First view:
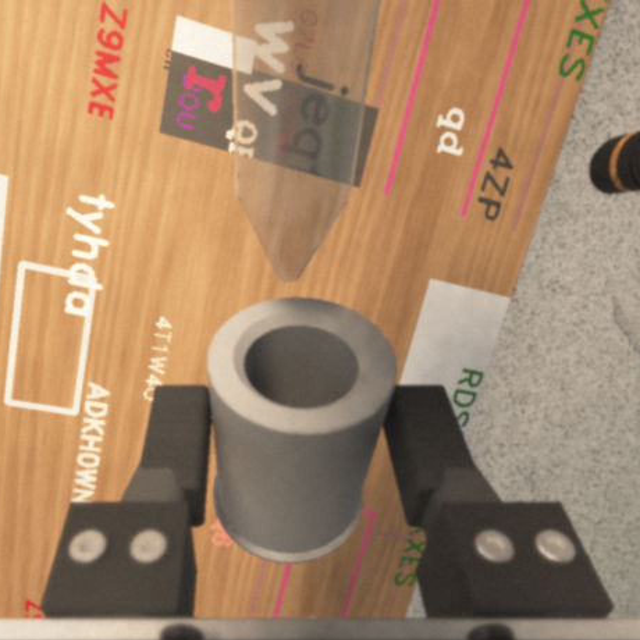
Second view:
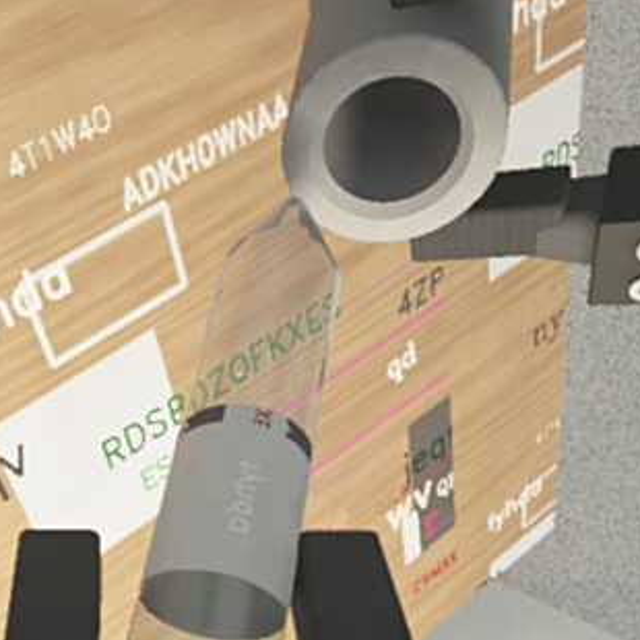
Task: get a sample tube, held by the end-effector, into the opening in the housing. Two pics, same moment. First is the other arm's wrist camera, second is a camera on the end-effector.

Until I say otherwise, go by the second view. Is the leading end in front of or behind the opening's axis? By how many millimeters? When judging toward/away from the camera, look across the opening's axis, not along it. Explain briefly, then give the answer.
The second view: leading end at (293, 209), opening at (389, 151)
The first view: leading end at (287, 274), opening at (301, 356)
Let g be the gap along the axis, d the offset away from the second view's camera, and s the offset to the right in the second view
s ≈ -13.6 mm
In the second view it looks 8.4 mm out along the axis: 0.56 g + 0.83 d + 0.07 s = 8.4
In the first view it looks -4.3 mm across the axis (right is positive): -0.99 d - 0.16 s = -4.3
Solving: g = 7.0 mm, d = 6.5 mm
Final answer: 6.5 mm behind
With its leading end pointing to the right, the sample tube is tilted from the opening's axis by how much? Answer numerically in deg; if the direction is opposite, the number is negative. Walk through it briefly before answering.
Leading end at (293, 209)
50 mm back along its center line: (244, 447)
If it were straight, that would be at (244, 447)
The difference has a component of 0.0 px to the left
At about 7.15 px/mm, that's 0.0 / 7.15 = 0.0 mm
Its tail end leans asin(0.0 / 50) = 0° that way
Final answer: 0
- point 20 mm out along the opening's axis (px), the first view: (311, 264)
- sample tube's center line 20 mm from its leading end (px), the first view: (294, 171)
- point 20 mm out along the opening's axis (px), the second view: (377, 236)
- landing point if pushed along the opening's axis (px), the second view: (299, 182)
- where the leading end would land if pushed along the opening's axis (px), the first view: (285, 303)
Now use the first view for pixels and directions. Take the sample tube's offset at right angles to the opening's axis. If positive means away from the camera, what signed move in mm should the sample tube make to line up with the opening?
-14.6 mm
